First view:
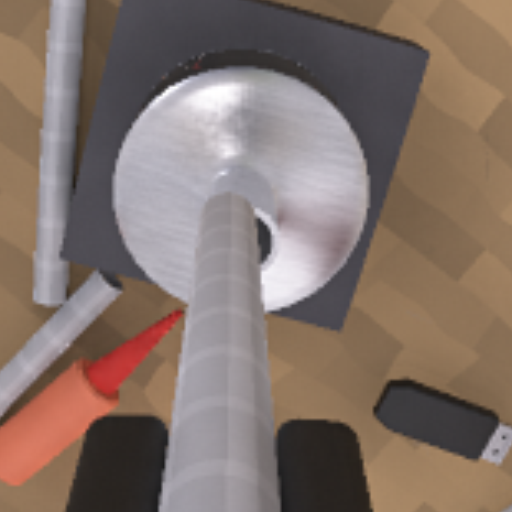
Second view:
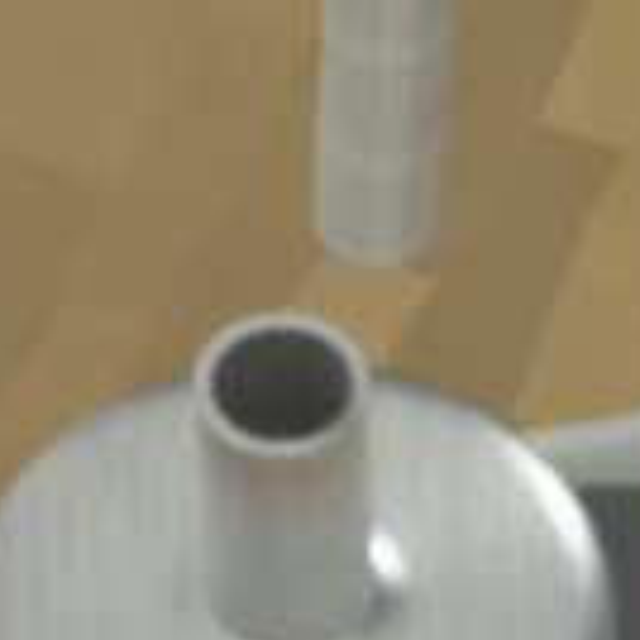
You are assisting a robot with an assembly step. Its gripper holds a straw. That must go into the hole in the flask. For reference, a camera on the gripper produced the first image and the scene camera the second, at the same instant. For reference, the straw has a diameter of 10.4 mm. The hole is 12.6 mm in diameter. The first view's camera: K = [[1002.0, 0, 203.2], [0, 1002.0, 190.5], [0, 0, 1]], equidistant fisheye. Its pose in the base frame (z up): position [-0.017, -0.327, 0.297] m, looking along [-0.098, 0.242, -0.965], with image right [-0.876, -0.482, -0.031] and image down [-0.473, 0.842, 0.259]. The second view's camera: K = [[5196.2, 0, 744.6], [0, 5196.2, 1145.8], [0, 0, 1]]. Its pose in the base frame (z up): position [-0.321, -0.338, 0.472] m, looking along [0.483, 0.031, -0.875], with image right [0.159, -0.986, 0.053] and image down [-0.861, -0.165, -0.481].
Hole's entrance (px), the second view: [281, 384]
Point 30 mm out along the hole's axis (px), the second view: [272, 163]
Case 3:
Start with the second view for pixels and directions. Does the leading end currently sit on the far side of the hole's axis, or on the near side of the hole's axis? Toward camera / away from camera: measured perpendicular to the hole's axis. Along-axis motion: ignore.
Far side
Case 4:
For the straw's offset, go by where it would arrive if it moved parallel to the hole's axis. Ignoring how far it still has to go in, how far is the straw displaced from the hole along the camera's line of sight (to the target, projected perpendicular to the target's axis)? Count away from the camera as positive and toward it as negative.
+5.3 mm
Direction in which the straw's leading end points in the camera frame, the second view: [-0.10, 0.49, 0.86]
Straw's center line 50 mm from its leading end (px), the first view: [225, 304]
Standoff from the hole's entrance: 16.1 mm
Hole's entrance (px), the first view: [241, 241]
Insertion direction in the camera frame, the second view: [-0.05, 0.48, 0.88]
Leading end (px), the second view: [374, 218]
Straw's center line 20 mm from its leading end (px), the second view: [384, 61]
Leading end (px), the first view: [227, 219]
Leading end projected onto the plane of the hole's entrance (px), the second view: [376, 334]
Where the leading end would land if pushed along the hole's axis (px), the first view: [228, 196]
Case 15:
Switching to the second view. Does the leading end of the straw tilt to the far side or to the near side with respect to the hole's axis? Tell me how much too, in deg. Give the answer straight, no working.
Near side, 1°
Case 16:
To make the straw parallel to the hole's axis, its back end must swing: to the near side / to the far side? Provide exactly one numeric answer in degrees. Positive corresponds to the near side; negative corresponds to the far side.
1
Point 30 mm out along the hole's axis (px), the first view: [242, 294]
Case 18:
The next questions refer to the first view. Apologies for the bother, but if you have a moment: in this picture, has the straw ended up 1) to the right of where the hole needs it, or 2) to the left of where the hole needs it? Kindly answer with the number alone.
2
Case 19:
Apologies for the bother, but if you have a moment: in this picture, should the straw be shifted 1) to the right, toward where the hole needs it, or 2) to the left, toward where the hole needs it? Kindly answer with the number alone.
1
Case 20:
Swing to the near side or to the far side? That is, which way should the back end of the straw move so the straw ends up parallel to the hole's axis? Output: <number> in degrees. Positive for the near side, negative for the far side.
-3
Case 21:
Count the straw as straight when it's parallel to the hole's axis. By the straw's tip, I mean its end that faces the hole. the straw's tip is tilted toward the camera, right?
no
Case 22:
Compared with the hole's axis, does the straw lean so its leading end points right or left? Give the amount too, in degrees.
0°
